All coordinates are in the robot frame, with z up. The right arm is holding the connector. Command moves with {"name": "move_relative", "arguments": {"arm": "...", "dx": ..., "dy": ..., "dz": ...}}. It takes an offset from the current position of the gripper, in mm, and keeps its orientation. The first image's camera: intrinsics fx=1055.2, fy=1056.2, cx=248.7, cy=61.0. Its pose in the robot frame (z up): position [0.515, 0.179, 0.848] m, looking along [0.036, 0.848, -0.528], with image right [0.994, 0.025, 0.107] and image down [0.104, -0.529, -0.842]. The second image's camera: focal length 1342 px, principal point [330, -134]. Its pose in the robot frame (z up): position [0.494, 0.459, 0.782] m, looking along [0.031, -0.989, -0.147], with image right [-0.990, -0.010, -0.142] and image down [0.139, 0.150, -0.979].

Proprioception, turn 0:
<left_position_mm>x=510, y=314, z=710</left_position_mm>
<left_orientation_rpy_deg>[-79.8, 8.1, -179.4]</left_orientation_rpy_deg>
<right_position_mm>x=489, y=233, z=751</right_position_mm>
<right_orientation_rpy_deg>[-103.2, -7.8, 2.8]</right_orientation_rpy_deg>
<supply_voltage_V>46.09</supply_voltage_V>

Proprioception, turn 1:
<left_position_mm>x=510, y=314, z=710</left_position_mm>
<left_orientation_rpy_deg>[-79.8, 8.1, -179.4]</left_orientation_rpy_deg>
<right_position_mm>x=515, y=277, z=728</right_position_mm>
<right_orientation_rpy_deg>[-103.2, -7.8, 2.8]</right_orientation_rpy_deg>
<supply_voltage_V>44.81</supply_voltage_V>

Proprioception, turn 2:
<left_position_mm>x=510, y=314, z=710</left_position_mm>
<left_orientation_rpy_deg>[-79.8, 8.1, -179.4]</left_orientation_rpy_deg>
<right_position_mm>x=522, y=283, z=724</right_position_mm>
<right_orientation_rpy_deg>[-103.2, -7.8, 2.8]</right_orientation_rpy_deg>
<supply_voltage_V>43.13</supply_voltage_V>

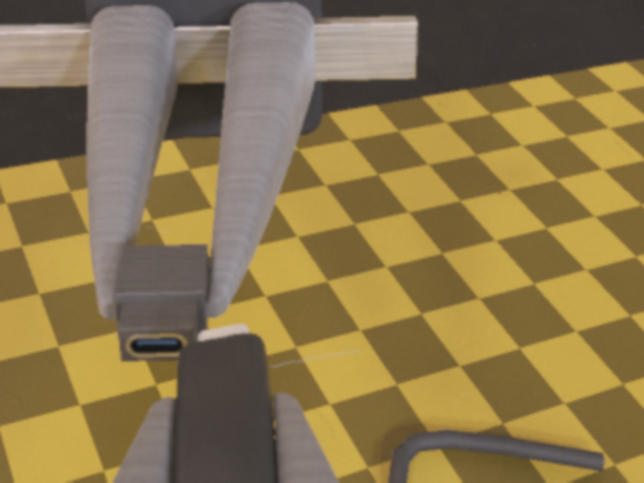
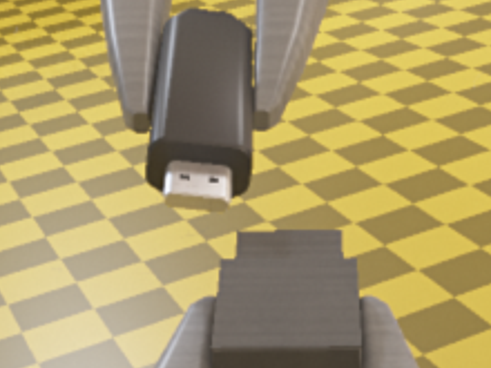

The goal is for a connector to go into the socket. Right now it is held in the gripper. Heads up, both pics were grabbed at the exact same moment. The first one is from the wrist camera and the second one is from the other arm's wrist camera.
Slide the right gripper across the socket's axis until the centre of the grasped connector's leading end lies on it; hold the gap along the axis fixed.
{"name": "move_relative", "arguments": {"arm": "right", "dx": -11, "dy": -1, "dz": -6}}

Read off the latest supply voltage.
43.13 V
